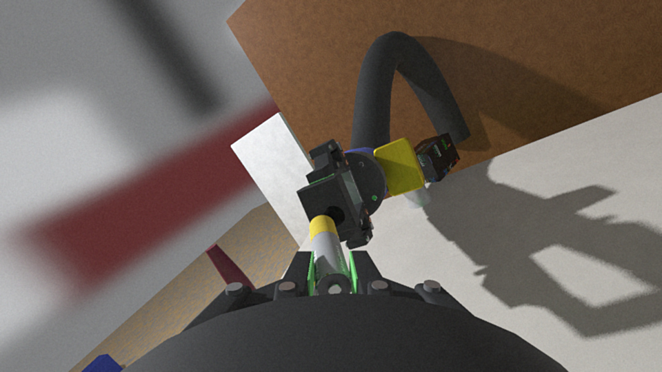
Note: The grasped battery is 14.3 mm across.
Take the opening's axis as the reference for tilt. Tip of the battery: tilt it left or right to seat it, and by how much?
Right by 22°
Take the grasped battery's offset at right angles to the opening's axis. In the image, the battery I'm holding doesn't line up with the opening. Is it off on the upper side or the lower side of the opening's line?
upper
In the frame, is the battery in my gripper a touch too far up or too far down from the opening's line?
up
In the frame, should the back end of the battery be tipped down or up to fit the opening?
up
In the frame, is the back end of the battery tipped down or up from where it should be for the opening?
down
